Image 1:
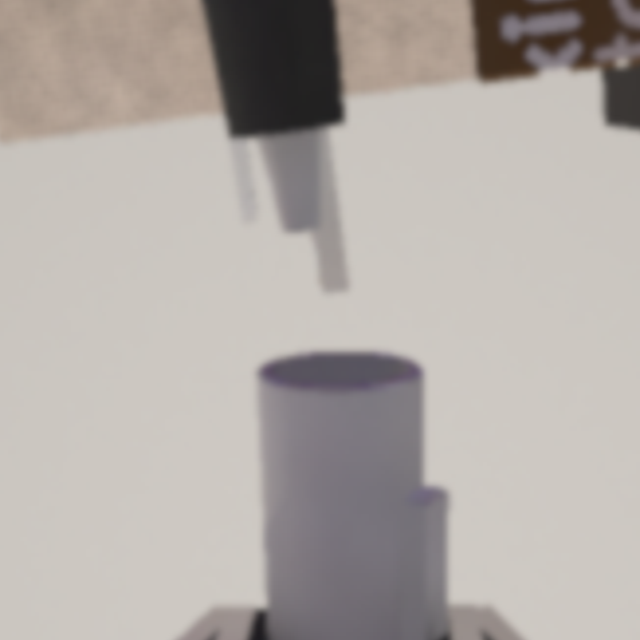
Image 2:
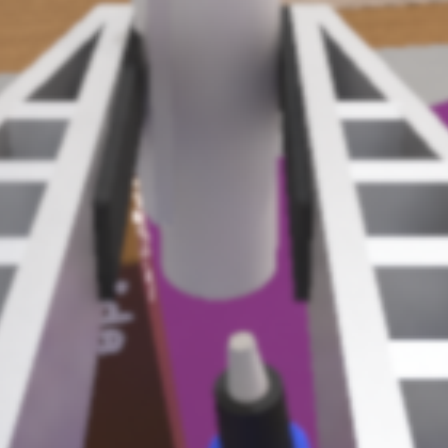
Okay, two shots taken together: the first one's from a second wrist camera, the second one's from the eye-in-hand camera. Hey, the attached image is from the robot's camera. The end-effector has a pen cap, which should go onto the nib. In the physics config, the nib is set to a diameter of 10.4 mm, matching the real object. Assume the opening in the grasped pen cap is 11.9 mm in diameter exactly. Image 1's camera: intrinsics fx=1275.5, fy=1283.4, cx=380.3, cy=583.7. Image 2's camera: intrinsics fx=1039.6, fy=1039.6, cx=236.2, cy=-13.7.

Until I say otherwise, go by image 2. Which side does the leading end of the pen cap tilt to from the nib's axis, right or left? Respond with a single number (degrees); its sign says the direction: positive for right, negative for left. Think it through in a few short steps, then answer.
Leading end at (218, 263)
30 mm back along its center line: (217, 49)
If it were straight, that would be at (186, 51)
The difference has a component of 30.3 px right
At about 8.69 px/mm, that's 30.3 / 8.69 = 3.5 mm
Its tail end leans asin(3.5 / 30) = 7° that way, so its leading end points left
So: -7
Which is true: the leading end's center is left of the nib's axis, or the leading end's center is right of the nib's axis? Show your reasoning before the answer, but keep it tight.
Leading end at (218, 263), nib at (241, 341)
Gap along the axis ≈ 11.8 mm
Pushed straight on, it lands at (230, 336)
Its miss has a component of 10.7 px left
Scale that way ≈ 7.7 px/mm
Offset = 10.7 / 7.7 = 1.4 mm
So: left
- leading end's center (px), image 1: (340, 368)
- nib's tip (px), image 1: (301, 230)
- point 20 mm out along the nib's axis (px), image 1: (335, 465)
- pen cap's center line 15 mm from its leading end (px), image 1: (343, 533)
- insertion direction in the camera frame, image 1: [-0.12, -0.92, -0.38]
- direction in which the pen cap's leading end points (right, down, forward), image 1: [-0.01, -0.92, -0.38]
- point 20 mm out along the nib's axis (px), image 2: (222, 212)
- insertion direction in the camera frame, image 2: [0.12, 0.92, 0.38]
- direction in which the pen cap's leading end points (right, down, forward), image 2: [0.00, 0.92, 0.38]
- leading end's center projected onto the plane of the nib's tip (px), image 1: (320, 226)
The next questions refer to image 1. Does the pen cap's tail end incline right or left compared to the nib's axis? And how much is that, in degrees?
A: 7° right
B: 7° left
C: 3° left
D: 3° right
B
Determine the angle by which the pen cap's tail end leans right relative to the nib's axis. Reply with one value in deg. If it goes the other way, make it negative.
-7
